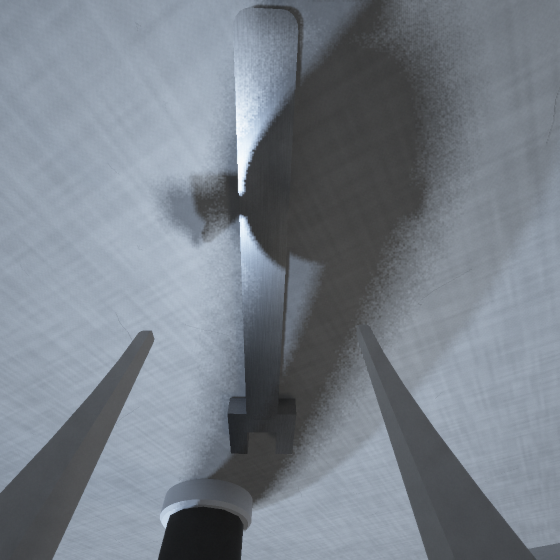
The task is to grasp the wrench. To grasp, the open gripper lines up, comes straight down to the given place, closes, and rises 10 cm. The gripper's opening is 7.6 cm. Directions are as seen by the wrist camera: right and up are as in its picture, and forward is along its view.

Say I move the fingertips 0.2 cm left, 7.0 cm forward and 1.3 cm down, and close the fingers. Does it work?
Yes

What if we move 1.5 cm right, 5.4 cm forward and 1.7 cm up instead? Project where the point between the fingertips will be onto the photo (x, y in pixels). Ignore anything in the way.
(289, 284)

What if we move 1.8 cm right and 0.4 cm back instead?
(303, 333)

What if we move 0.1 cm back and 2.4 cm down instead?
(254, 397)

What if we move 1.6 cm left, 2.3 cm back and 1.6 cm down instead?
(192, 400)
